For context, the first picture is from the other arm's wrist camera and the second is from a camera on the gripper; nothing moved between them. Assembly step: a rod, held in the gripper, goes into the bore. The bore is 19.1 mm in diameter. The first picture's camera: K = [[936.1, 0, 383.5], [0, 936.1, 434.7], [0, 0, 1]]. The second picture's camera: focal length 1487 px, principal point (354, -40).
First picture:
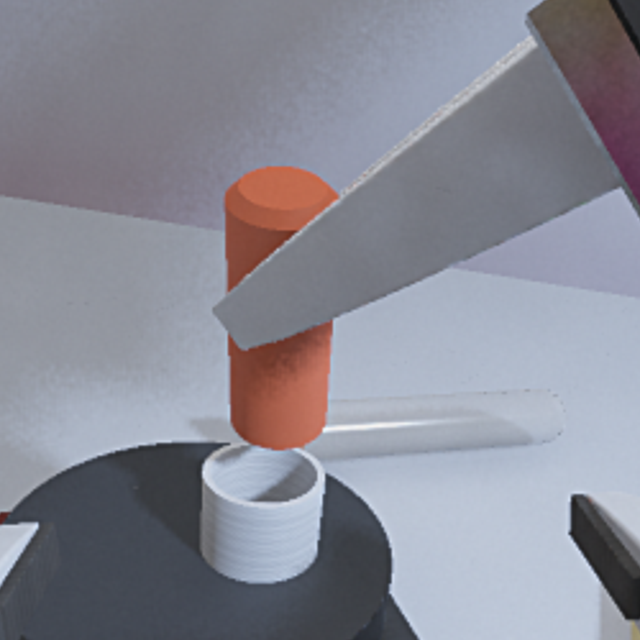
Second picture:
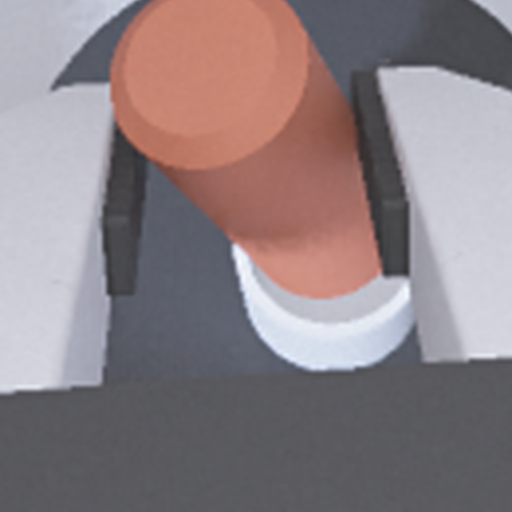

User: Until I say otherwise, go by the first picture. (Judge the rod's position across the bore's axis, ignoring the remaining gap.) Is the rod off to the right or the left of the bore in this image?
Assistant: The right

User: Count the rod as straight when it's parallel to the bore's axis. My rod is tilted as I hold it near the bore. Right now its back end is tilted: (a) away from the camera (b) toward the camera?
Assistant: b

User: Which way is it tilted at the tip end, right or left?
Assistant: right
